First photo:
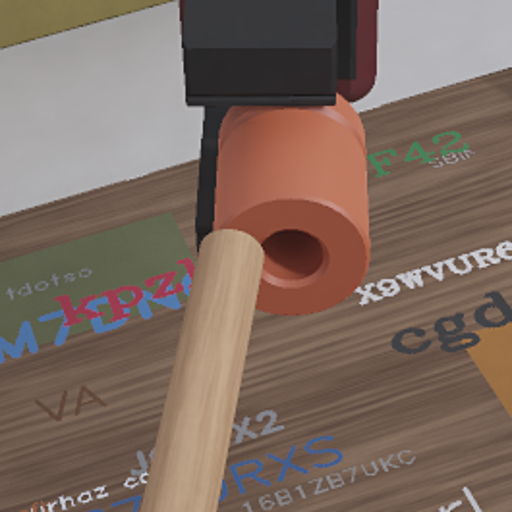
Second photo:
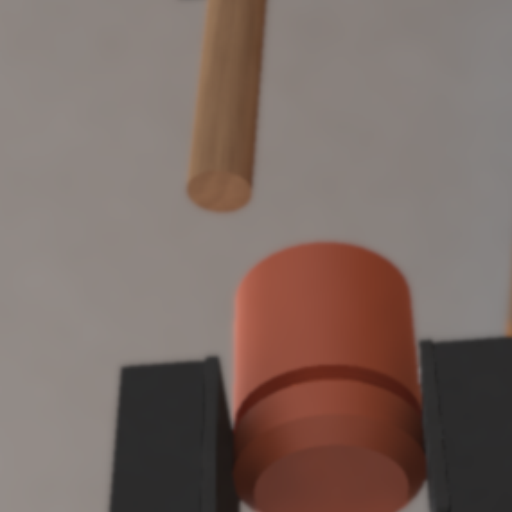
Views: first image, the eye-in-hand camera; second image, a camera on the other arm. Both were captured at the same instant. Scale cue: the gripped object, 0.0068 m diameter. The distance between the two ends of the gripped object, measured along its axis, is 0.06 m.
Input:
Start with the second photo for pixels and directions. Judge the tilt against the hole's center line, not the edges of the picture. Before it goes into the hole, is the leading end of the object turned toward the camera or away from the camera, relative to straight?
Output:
away
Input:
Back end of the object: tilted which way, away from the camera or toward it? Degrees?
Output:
Toward the camera, 7°
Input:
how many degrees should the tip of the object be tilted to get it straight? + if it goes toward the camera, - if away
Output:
+7°
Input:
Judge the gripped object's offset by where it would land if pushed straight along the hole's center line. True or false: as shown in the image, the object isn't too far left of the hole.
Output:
False
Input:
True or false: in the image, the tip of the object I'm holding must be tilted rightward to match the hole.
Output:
True
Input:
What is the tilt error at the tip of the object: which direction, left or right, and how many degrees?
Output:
Left, 3°
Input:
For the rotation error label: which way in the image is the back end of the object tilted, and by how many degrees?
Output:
Right, 3°
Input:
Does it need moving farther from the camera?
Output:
Yes.
